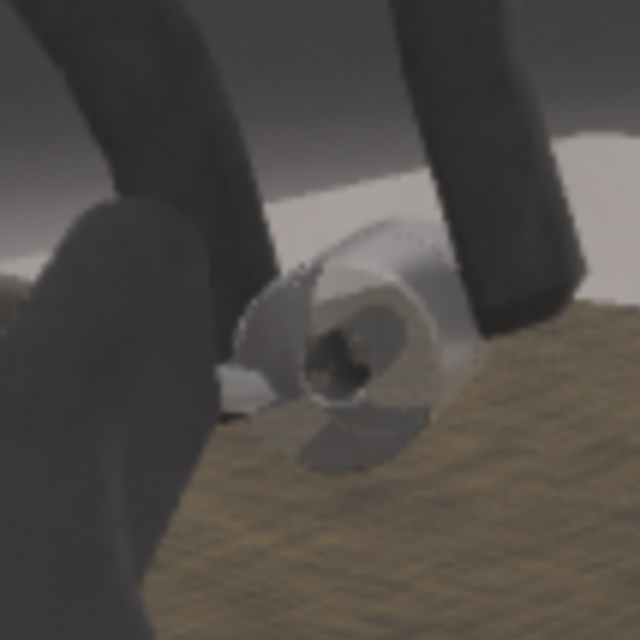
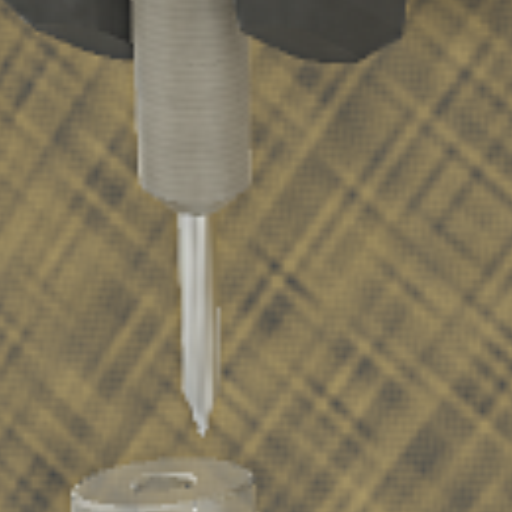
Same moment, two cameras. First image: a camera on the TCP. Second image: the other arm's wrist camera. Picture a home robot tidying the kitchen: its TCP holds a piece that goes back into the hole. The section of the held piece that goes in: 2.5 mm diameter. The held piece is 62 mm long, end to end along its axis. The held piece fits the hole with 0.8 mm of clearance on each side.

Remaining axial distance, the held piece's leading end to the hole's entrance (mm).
3.6 mm
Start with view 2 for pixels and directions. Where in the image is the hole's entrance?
[163, 481]
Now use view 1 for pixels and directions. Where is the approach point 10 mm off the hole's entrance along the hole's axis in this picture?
[300, 395]
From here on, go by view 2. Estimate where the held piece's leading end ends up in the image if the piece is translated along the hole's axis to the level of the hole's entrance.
[206, 480]
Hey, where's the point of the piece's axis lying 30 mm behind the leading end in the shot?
[191, 44]
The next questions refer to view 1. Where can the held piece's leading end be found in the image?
[273, 396]
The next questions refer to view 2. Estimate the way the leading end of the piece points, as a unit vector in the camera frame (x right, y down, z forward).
[-0.12, 0.86, 0.49]
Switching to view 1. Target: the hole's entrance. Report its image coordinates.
[335, 367]
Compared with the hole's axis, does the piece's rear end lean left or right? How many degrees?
Left, 12 degrees
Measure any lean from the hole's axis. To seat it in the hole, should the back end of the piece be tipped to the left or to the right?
right
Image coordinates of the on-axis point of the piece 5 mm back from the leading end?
[237, 390]
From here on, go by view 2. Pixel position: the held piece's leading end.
[202, 433]
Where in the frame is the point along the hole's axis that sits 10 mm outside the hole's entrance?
[151, 347]
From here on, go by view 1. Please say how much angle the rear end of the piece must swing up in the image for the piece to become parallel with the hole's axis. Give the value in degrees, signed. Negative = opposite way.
-13
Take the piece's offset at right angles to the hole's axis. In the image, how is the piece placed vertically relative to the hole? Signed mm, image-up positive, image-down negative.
-1.1 mm
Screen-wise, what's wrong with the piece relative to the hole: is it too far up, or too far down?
It's too far down on the screen.
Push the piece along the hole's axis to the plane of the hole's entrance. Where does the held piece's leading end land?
[287, 386]
